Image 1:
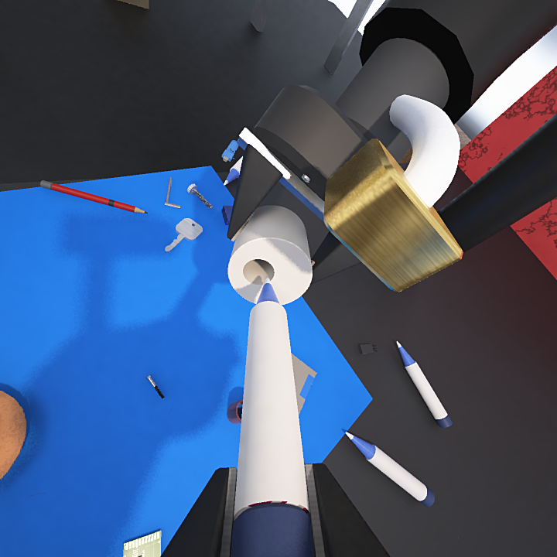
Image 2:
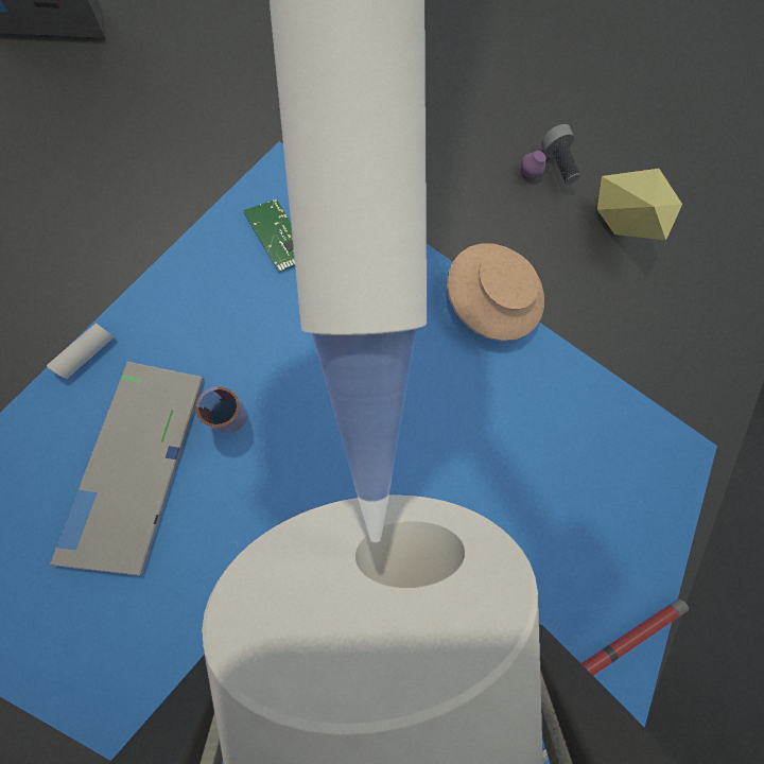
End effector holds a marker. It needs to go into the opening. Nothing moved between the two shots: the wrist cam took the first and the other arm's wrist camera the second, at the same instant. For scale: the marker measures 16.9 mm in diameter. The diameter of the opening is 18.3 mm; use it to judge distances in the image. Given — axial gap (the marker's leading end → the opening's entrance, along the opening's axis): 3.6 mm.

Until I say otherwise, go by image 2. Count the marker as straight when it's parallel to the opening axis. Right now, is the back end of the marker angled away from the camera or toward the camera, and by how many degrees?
Toward the camera, 7 degrees

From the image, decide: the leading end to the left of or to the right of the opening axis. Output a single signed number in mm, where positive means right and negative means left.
-5.4

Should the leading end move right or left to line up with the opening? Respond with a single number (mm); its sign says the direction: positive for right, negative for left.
5.4

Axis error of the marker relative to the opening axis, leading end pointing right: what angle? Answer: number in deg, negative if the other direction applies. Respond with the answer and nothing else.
-2

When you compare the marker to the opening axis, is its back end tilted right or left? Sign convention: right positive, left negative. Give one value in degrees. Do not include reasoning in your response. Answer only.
2

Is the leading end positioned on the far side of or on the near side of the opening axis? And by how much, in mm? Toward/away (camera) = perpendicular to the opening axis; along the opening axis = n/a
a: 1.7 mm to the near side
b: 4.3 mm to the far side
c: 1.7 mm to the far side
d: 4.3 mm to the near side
a

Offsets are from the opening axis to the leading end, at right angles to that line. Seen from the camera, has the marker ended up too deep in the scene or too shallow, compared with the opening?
Too shallow
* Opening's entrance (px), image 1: (258, 272)
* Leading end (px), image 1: (267, 279)
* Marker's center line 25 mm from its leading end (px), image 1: (268, 304)
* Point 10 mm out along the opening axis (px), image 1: (257, 283)
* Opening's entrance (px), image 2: (409, 549)
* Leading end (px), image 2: (375, 538)
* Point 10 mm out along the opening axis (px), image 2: (404, 493)
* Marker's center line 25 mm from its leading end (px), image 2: (367, 390)
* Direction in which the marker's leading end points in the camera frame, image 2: [0.04, 0.96, 0.26]
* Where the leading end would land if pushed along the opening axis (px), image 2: (377, 559)
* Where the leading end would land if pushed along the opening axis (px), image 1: (267, 275)

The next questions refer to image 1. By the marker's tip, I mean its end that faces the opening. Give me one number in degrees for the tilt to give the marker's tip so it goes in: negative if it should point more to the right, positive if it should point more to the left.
-2°

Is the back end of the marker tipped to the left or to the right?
right
